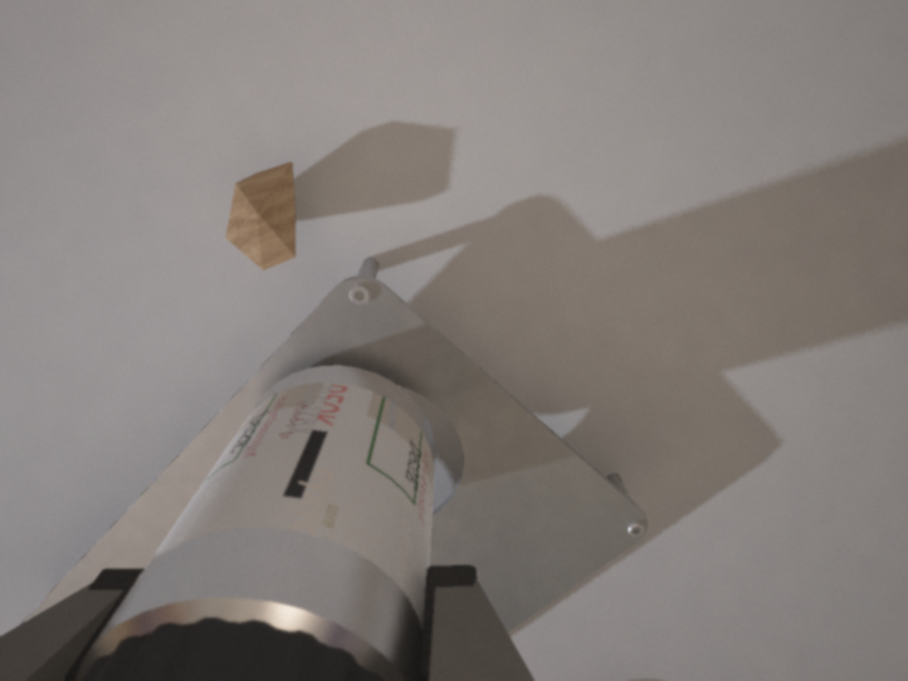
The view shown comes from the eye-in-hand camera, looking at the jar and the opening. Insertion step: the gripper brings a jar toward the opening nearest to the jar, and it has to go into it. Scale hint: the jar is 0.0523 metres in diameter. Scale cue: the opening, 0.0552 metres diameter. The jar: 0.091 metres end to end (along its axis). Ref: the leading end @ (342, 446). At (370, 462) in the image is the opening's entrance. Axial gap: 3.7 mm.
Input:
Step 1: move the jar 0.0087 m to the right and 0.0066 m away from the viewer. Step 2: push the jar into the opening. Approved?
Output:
No. Swing the jar's rear end 2.1° to the right and 2.2° away from the viewer, pivoting on its leading end. Then make that move, and guide it straight in.
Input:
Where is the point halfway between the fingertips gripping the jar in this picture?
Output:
(293, 598)
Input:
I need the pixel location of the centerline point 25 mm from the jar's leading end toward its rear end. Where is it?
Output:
(323, 504)
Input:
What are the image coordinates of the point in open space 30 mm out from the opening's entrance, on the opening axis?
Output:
(357, 538)
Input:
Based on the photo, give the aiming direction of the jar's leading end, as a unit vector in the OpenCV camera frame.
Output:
[0.00, -0.38, 0.93]
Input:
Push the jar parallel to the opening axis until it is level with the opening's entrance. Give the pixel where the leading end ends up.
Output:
(344, 438)
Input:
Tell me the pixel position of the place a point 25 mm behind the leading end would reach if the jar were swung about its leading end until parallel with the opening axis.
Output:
(326, 508)
